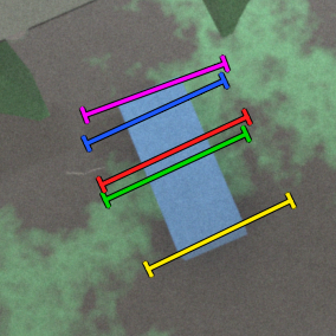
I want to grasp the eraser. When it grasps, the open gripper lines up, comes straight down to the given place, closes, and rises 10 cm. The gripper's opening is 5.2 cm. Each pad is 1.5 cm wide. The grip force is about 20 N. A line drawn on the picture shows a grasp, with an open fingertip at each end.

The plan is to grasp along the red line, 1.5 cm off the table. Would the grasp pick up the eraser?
No.
